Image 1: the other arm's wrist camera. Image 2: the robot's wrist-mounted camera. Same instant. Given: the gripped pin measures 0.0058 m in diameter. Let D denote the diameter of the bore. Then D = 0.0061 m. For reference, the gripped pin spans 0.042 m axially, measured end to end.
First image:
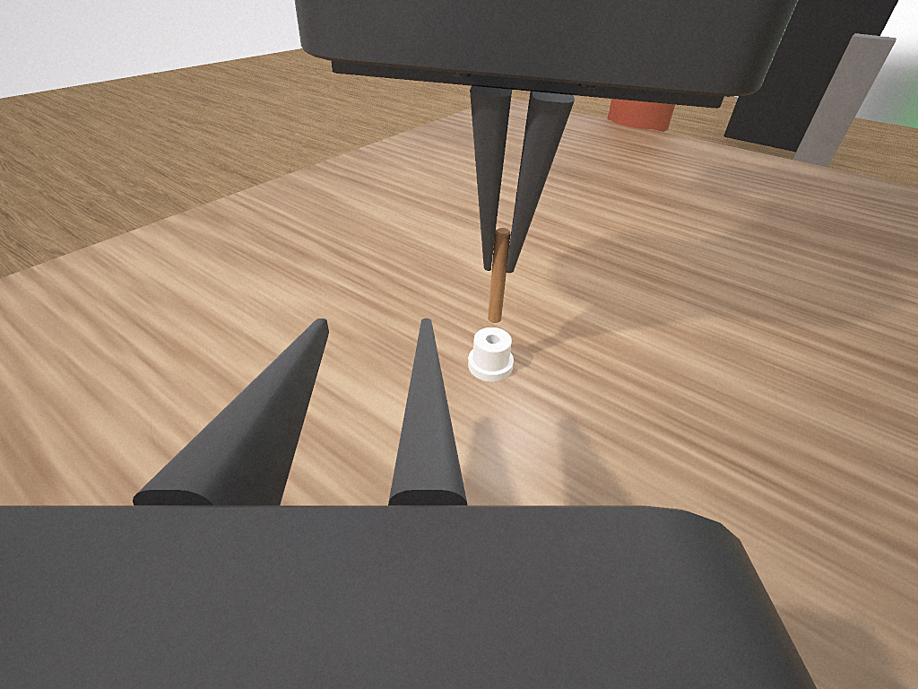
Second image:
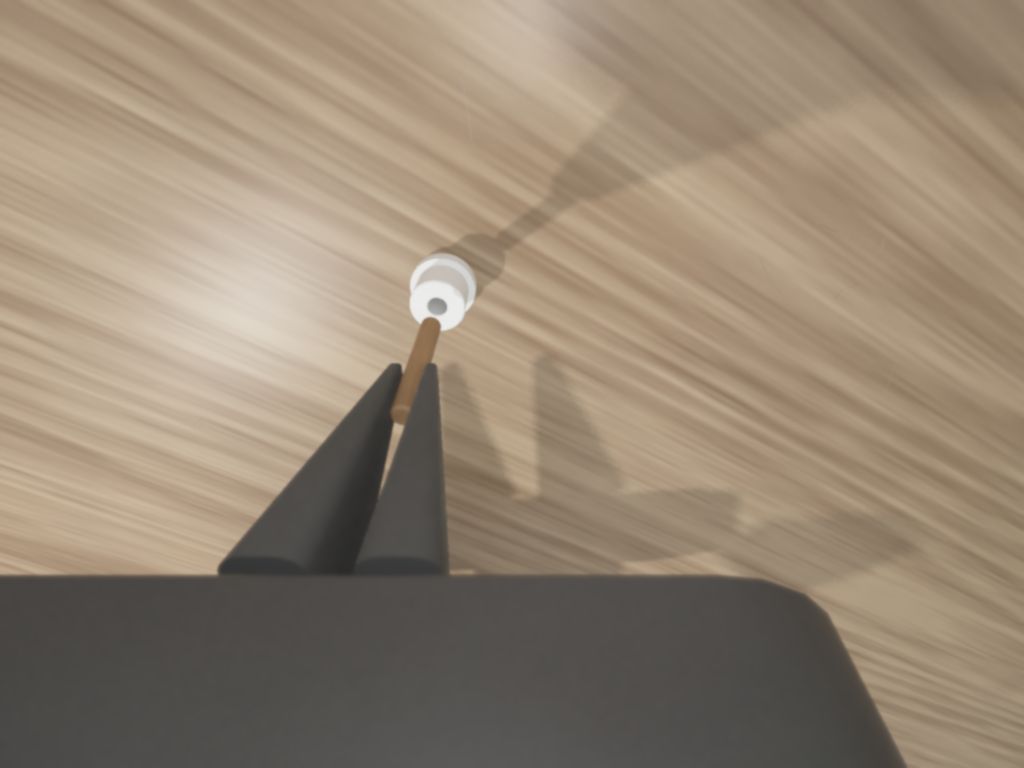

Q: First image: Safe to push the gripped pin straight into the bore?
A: Yes. It's lined up and straight, so guide it straight in.

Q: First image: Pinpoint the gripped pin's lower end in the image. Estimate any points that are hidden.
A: [494, 319]

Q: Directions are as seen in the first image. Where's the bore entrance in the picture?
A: [492, 338]

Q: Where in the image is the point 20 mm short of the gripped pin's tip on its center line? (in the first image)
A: [498, 280]

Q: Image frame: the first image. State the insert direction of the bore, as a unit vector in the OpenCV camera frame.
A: [-0.03, 0.76, 0.65]

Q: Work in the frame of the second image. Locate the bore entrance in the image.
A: [437, 306]

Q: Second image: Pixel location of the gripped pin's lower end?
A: [431, 324]

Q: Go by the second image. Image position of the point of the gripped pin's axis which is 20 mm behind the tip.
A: [419, 362]

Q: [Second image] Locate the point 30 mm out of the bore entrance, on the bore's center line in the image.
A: [420, 361]

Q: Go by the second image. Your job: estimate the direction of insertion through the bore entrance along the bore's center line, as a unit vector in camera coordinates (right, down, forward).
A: [0.03, -0.58, 0.81]

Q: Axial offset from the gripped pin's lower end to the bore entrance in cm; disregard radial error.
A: 1.1 cm

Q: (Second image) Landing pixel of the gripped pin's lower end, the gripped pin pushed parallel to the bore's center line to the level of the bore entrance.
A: [437, 307]

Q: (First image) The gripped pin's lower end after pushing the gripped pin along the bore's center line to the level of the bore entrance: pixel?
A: [492, 338]
